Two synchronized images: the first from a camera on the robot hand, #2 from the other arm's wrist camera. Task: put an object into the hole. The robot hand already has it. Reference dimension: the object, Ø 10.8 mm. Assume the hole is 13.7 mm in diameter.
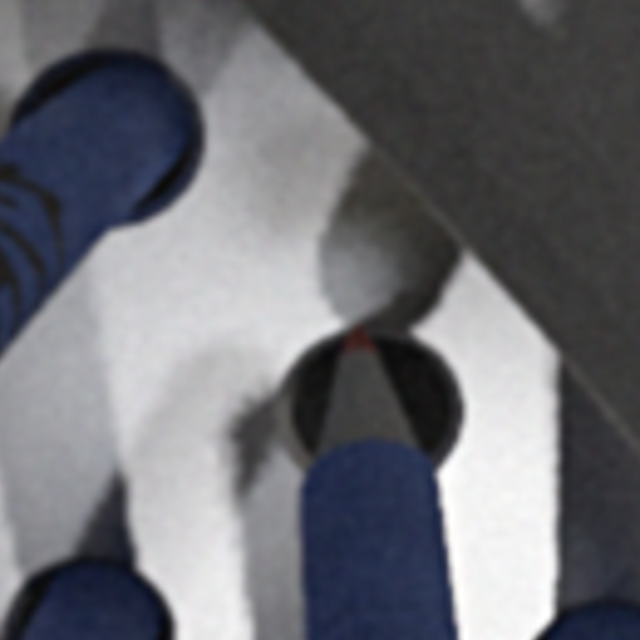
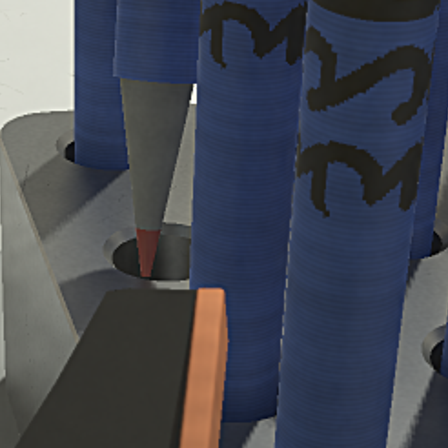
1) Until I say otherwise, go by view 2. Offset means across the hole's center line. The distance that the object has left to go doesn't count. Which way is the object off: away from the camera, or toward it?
toward
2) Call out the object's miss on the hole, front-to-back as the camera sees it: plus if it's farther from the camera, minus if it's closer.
-7.5 mm
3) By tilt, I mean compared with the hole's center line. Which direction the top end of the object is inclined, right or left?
It is inclined to the right.
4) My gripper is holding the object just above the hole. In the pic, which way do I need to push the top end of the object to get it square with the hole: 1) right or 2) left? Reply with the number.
2
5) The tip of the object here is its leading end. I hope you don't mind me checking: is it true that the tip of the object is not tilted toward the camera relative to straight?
No
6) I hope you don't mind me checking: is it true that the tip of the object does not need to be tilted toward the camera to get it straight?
Yes
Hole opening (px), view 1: (370, 413)
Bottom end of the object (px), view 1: (356, 328)
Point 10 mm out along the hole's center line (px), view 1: (362, 446)
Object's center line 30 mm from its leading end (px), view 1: (374, 535)
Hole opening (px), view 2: (164, 251)
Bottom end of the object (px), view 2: (145, 276)
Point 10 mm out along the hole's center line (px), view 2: (166, 182)
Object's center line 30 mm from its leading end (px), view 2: (159, 38)
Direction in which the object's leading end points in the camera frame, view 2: [-0.09, 0.97, 0.24]
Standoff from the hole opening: 0.3 mm
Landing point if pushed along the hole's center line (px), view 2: (145, 278)
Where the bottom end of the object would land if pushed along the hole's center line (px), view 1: (356, 327)
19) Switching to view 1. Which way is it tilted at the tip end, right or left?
left
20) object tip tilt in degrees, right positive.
-10
